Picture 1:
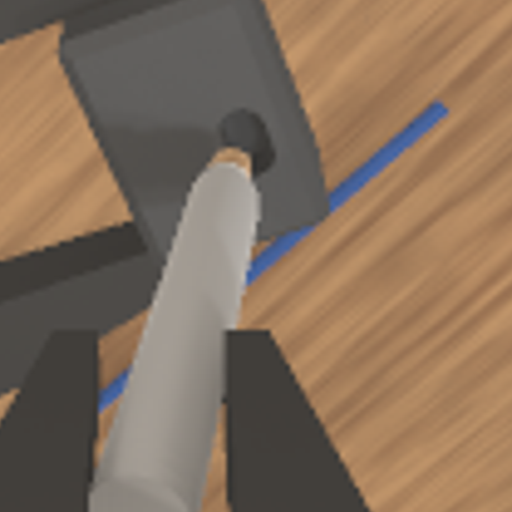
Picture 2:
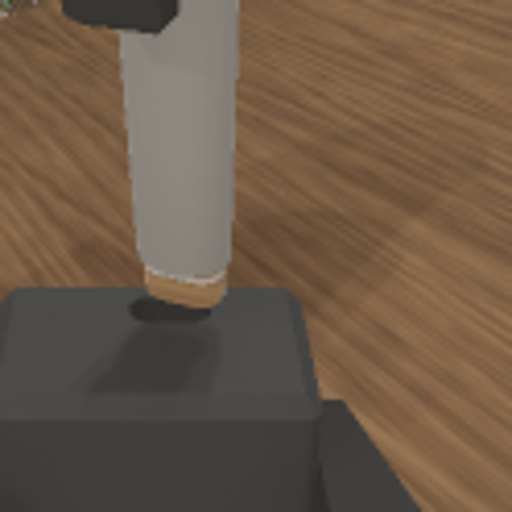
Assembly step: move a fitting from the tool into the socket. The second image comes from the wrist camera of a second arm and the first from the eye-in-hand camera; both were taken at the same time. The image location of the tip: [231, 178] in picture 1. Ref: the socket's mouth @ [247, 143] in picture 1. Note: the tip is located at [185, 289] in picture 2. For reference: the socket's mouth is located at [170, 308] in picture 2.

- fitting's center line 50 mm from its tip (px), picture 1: [174, 390]
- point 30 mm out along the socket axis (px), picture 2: [172, 117]
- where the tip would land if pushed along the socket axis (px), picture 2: [184, 322]
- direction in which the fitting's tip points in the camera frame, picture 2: [0.04, 0.78, 0.63]

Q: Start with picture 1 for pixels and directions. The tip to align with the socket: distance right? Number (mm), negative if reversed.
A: +3.0

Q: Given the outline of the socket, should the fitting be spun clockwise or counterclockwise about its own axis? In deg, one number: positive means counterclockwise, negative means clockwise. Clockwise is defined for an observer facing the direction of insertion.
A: +22

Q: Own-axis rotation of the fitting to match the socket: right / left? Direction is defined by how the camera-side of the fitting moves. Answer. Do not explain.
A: left
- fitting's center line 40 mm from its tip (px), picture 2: [177, 36]

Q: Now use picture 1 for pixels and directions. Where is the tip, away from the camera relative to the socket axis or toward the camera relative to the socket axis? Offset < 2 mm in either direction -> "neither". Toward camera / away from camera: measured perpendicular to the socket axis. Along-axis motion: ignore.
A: away

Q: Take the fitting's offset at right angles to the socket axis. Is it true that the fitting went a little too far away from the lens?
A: Yes
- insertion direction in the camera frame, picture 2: [0.00, 0.88, 0.48]
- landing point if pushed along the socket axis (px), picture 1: [229, 161]
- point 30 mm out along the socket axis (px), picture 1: [258, 249]

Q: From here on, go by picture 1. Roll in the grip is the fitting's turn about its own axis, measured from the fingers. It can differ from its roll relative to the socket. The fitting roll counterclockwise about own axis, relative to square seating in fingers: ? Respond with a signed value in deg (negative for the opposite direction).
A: 0

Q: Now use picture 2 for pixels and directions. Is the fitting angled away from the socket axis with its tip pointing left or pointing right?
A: right

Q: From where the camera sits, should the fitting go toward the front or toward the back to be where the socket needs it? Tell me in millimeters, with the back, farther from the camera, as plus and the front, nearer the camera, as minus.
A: +3.6 mm
